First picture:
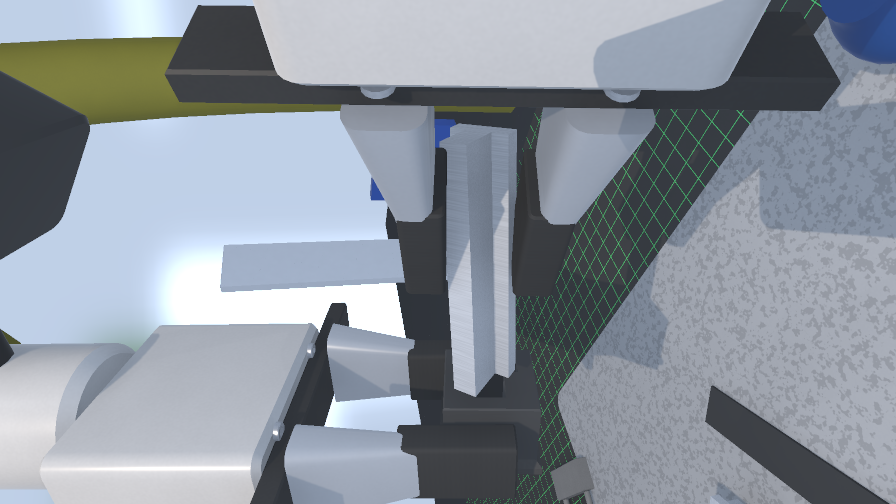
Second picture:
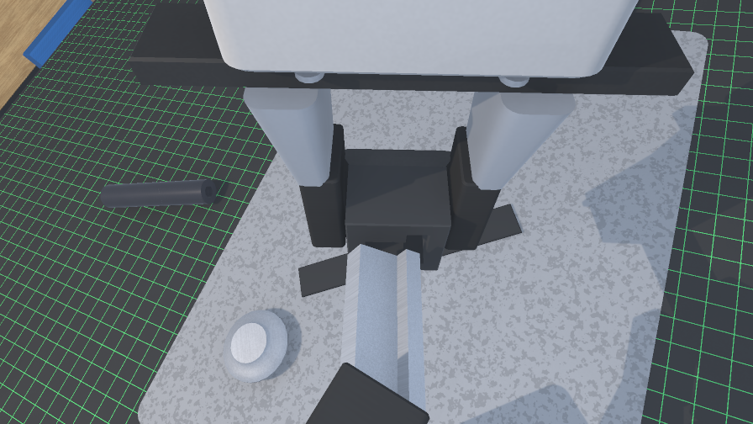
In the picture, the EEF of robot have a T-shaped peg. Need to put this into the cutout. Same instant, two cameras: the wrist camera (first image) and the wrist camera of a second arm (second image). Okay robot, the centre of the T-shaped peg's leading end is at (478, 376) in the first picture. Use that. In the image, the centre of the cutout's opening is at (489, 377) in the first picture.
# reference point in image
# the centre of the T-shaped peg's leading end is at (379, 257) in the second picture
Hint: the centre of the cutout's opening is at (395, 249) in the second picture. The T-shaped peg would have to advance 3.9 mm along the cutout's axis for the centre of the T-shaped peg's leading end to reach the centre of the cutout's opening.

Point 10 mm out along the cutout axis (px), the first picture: (490, 348)
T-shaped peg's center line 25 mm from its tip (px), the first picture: (476, 298)
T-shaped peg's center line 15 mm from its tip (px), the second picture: (378, 313)
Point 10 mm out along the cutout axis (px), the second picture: (395, 284)
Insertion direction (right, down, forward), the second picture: [0.01, -0.85, 0.53]
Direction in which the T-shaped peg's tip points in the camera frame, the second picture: [0.02, -0.82, 0.57]
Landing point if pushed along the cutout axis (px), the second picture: (379, 243)
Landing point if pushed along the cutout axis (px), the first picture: (478, 387)
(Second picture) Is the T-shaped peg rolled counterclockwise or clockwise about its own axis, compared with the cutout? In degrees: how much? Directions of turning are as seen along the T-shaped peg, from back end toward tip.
31 degrees clockwise
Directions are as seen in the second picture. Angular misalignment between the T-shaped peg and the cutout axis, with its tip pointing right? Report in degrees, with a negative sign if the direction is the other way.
0
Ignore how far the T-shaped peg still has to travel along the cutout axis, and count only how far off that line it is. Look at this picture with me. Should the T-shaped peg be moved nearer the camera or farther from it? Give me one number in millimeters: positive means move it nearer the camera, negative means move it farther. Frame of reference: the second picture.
-3 mm
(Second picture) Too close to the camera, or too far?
Too close.
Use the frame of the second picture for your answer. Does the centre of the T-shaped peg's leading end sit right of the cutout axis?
No
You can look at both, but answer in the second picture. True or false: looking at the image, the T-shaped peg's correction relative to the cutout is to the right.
True
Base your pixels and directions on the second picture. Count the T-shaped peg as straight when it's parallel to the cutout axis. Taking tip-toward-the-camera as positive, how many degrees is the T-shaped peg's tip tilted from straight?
-2 degrees
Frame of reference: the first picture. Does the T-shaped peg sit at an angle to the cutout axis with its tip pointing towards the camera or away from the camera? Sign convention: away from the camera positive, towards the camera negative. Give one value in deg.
1
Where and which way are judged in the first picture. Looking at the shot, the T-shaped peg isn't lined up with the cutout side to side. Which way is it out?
Left
